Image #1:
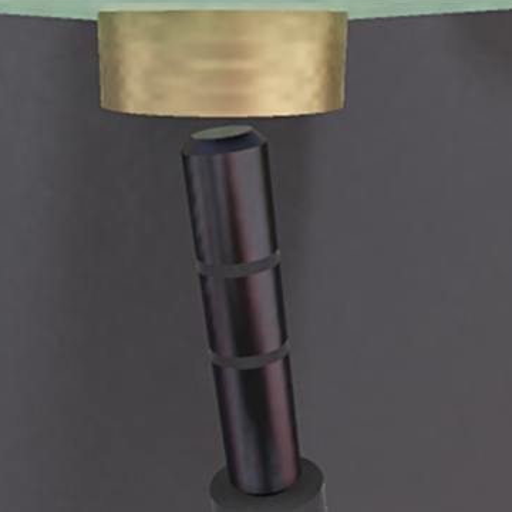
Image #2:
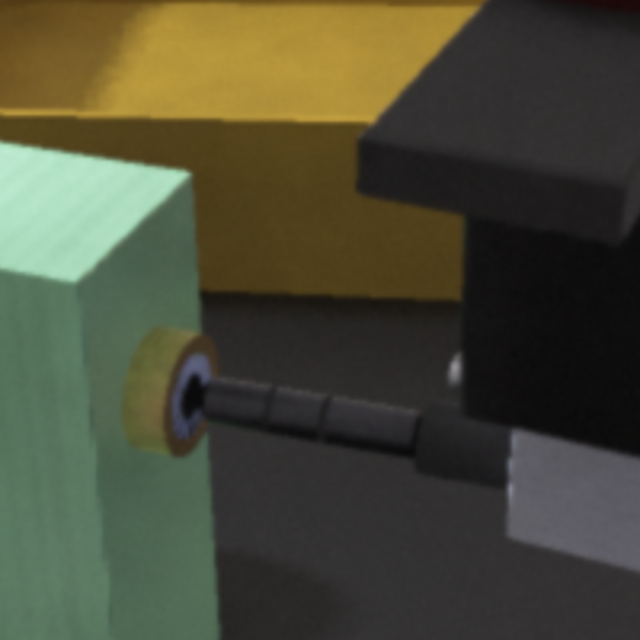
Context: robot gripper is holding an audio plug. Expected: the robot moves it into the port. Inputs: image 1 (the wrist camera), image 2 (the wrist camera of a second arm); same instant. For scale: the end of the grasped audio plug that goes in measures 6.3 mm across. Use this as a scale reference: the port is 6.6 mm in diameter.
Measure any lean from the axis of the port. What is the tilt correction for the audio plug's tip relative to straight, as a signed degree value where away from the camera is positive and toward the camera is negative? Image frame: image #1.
+3°

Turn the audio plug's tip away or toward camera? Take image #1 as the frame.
away

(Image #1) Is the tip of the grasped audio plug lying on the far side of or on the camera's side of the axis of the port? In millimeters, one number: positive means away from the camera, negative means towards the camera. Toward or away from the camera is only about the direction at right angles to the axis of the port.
0.0

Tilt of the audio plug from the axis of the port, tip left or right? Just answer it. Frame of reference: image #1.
left

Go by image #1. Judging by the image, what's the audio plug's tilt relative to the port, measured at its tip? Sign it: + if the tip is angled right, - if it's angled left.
-8°

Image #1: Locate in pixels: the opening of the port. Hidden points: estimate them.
(222, 104)

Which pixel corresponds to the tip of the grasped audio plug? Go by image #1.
(222, 132)

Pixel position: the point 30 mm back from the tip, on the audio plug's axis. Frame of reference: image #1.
(266, 482)

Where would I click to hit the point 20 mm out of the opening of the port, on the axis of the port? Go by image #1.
(221, 365)

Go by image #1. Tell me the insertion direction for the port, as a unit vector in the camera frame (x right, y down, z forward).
[0.00, -0.93, -0.37]

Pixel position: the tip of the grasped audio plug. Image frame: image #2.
(204, 398)

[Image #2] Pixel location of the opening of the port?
(191, 396)

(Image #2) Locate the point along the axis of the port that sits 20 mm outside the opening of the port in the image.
(329, 424)

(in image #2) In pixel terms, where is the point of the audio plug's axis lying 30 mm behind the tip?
(423, 436)

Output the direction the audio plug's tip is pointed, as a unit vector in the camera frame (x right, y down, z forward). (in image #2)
[-0.95, -0.18, 0.26]

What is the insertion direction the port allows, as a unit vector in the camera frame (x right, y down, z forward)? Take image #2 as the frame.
[-0.90, -0.20, 0.39]

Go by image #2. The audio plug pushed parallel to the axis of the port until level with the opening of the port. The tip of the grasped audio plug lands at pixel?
(191, 396)

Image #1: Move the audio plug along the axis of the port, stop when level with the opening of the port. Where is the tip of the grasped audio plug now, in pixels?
(222, 105)
